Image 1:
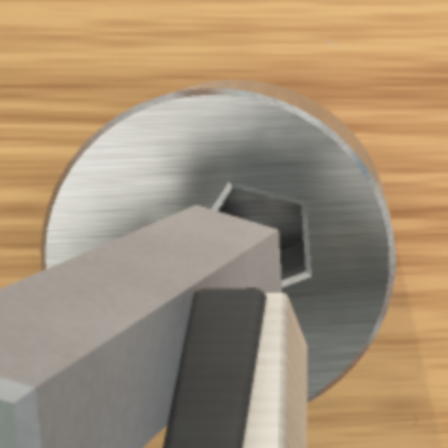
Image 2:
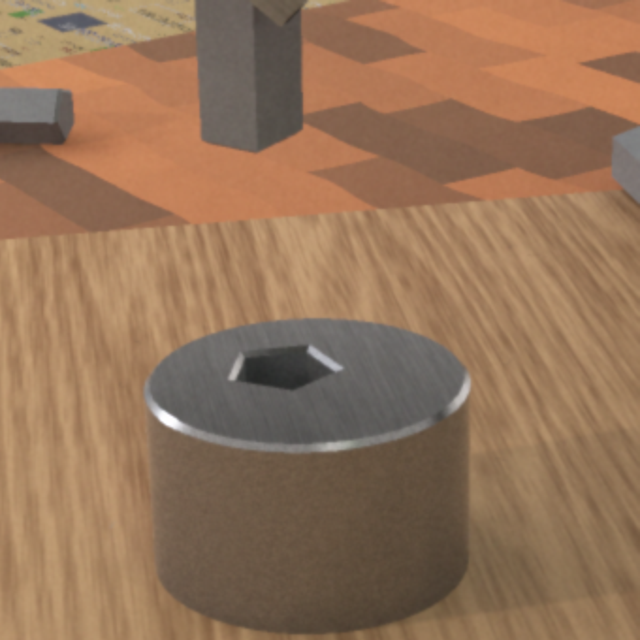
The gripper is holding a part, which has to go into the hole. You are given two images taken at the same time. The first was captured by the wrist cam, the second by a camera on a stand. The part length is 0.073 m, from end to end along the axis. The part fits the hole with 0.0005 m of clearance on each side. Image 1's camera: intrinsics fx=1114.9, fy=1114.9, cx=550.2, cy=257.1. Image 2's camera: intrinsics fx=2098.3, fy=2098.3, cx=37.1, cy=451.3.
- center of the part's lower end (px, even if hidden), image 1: (225, 270)
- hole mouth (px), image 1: (255, 242)
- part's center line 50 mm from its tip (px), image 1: (66, 376)
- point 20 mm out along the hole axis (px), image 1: (244, 264)
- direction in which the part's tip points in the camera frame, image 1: [0.00, -0.18, 0.98]
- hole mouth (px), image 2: (282, 366)
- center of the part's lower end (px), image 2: (249, 132)
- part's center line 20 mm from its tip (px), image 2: (246, 29)
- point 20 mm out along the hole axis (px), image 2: (279, 267)
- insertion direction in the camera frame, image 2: [0.08, 0.90, 0.43]
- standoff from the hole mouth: 46 mm
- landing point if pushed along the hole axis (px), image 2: (258, 368)
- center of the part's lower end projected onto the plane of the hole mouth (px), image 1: (254, 216)

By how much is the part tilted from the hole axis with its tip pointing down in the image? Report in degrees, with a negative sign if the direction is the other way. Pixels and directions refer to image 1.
1

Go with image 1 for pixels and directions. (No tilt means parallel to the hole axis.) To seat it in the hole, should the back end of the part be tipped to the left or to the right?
right

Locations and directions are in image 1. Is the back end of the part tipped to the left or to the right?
left

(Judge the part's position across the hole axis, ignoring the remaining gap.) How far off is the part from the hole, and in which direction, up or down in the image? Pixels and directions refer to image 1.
5 mm up
